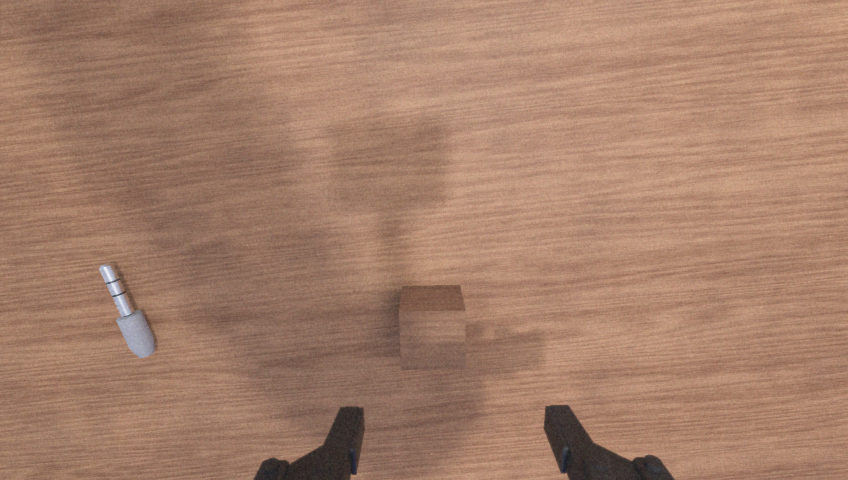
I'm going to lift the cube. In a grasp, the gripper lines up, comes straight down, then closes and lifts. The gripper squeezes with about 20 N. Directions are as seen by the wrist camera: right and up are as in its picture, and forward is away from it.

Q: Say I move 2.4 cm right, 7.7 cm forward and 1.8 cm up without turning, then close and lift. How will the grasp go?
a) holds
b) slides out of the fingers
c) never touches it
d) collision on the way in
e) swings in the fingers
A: d
